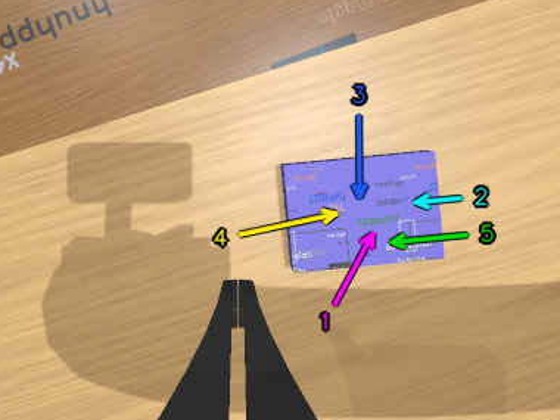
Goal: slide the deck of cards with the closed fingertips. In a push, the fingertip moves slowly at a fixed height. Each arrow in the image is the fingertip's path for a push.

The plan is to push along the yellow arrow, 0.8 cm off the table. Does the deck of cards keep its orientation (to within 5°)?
Yes.
